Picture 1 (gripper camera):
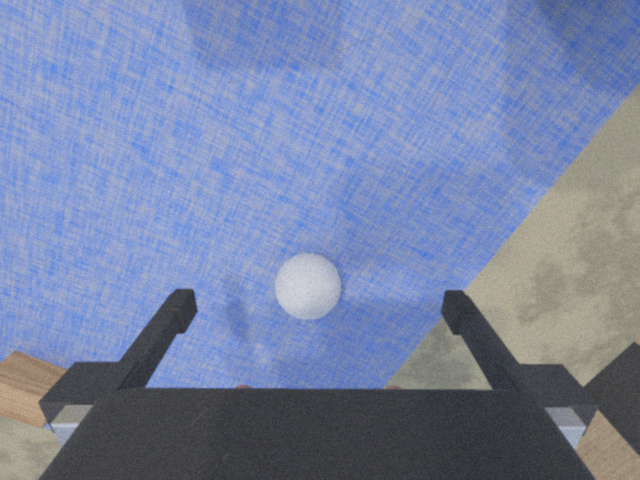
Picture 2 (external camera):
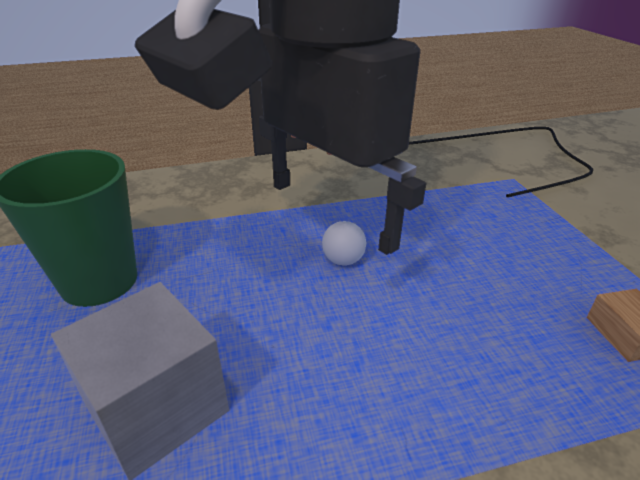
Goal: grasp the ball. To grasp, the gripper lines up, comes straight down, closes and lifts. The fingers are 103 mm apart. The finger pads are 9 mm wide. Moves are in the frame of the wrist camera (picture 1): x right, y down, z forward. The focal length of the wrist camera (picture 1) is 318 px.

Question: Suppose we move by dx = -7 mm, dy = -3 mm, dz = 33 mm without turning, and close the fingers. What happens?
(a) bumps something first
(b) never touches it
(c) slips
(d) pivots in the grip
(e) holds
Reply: e

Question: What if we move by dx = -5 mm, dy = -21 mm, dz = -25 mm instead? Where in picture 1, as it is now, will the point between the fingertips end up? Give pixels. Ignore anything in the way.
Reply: [305, 253]

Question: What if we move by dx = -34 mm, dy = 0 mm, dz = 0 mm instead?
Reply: [238, 300]

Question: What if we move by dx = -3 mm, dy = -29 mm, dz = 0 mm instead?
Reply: [312, 232]

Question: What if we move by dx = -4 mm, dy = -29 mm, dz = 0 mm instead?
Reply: [308, 231]
